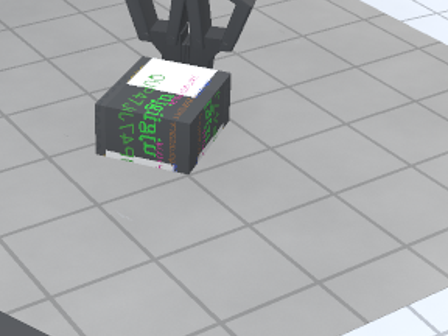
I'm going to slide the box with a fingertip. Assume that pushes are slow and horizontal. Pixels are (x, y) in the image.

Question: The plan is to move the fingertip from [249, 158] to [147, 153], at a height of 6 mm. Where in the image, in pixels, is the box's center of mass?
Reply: [164, 112]

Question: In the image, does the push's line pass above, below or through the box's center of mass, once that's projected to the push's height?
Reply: Below it

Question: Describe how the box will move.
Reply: It slides, and turns clockwise by about 50° (seen from above).
